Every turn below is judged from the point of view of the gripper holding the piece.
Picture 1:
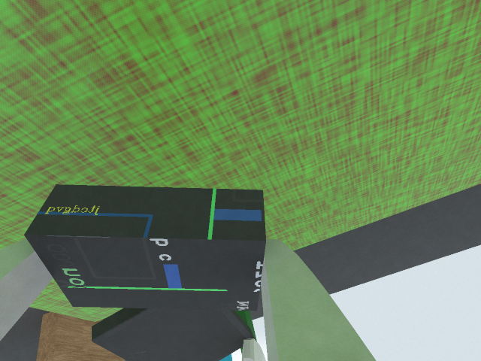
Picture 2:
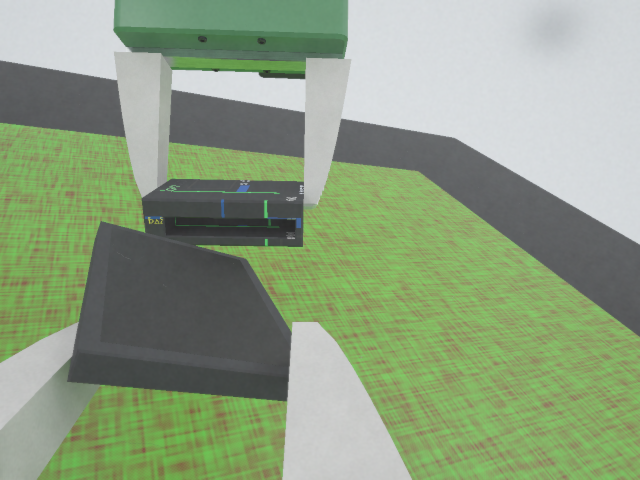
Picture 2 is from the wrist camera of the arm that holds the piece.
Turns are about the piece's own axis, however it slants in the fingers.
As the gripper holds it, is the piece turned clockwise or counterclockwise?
Clockwise
